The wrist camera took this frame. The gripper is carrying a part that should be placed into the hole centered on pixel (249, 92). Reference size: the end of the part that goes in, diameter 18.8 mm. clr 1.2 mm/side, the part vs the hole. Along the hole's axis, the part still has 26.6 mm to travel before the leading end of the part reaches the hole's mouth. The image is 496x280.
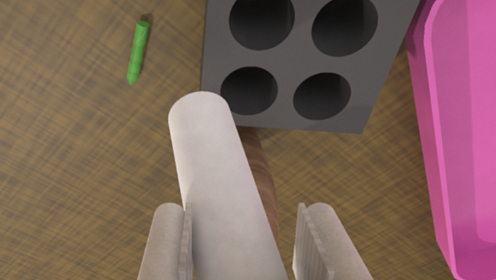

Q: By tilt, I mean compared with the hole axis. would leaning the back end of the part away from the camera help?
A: no

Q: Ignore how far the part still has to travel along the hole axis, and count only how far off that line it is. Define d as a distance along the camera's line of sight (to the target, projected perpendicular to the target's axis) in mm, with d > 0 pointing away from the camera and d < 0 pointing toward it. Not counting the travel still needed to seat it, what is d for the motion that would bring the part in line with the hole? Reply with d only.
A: 10

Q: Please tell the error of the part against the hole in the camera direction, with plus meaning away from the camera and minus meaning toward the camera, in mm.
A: -10 mm

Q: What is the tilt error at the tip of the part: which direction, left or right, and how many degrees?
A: Left, 10°

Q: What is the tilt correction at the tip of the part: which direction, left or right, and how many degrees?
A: Right, 10°

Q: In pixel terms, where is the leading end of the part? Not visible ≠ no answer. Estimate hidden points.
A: (198,115)

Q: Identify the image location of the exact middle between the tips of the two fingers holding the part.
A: (243,235)

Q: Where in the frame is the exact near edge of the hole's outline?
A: (249,66)

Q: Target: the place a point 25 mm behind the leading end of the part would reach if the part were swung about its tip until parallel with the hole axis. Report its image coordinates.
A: (196,172)
